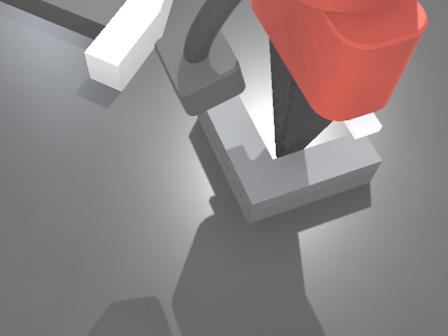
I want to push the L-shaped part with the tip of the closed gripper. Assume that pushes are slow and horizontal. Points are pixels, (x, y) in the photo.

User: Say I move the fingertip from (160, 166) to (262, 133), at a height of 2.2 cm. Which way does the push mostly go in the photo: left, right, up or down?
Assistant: right

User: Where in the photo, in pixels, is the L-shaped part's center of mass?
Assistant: (273, 159)

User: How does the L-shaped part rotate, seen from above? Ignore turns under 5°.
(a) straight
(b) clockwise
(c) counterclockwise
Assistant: b
